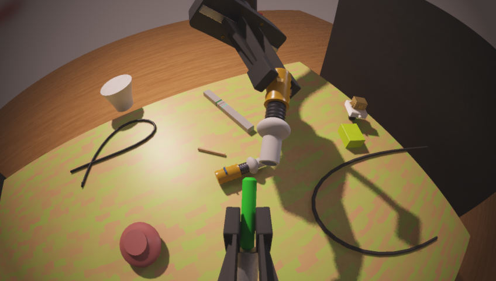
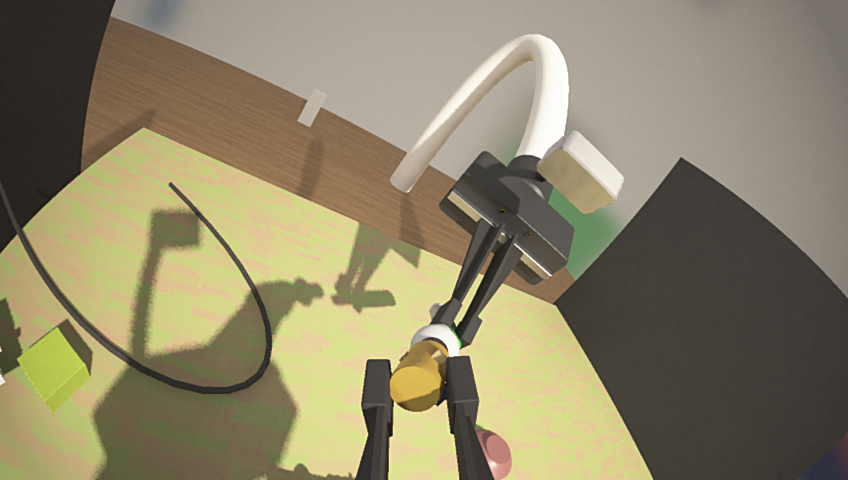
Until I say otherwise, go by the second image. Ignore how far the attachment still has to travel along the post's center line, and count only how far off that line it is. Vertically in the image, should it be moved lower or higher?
Lower
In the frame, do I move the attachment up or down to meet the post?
down
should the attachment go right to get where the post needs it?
yes
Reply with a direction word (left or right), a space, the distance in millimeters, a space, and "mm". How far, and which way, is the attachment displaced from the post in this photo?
left 9.2 mm
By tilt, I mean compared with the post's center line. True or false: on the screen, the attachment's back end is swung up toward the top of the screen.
False
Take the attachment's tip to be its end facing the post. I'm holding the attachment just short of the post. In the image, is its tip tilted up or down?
Up
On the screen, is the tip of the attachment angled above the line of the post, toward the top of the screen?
Yes
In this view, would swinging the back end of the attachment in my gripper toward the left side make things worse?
Yes
